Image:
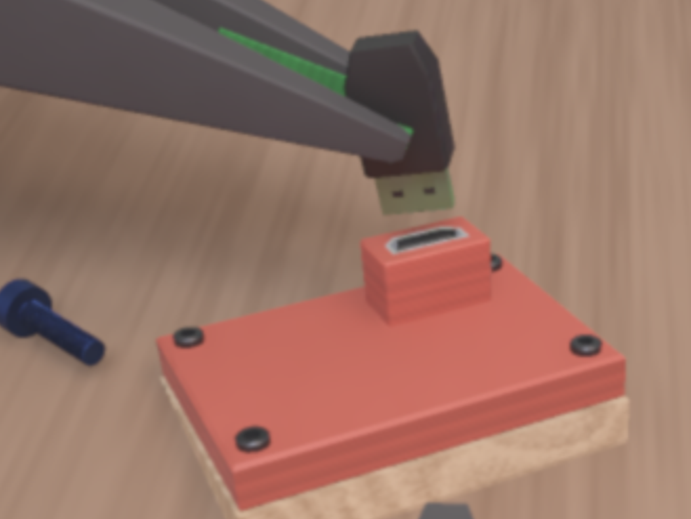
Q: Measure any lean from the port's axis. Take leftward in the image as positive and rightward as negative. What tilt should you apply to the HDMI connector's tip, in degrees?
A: 8°

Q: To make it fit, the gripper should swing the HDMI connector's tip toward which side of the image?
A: Left

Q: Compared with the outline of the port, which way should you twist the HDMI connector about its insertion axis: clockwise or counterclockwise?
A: Twist it counterclockwise.

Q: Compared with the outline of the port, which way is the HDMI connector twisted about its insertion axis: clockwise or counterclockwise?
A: It's twisted clockwise.

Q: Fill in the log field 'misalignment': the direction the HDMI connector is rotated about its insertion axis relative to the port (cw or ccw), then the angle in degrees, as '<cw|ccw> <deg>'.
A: cw 34

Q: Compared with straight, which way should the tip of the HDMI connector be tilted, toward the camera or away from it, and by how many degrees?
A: Toward the camera, 3°

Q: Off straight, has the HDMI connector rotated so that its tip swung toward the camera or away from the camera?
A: Away from the camera

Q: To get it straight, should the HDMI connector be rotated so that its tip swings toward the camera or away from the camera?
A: Toward the camera
